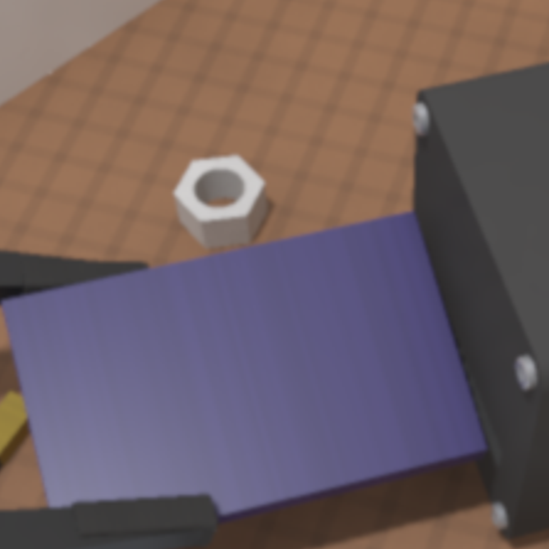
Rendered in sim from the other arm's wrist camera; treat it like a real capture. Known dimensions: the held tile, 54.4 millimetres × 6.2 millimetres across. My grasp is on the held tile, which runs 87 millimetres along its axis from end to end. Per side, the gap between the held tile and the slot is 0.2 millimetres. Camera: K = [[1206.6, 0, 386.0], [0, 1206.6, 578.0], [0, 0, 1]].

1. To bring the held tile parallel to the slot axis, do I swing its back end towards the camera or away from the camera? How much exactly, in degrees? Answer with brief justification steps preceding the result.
If it were straight, the held tile would be seen about 77° from end-on
It's seen about 77° from end-on
Its back end leans 77 - 77 = 0°
Answer: 0 degrees
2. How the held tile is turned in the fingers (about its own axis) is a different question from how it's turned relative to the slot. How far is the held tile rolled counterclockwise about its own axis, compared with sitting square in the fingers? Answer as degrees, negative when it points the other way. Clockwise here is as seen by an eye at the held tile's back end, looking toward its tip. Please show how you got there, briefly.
Across its tip, its midline runs from (412, 217) to (485, 453)
Square in the fingers, that would run from (411, 235) to (488, 440)
So it's rolled about 13° clockwise
Answer: -13
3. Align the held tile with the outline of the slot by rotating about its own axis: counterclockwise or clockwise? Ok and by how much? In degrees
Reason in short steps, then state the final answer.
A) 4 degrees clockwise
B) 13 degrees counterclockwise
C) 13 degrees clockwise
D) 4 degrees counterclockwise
Across its tip, its midline runs from (412, 217) to (485, 453)
Matched to the slot, that would run from (411, 235) to (489, 440)
So it's rolled about 13° clockwise
Answer: B
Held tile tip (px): (448, 333)
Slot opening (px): (459, 355)
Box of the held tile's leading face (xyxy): [411, 210, 487, 458]
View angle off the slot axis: 77 degrees
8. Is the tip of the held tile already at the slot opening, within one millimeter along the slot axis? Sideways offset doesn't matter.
No
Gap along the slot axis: 2.9 mm
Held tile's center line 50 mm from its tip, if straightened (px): (214, 389)
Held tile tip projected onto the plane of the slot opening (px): (461, 330)
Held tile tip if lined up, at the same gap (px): (446, 358)
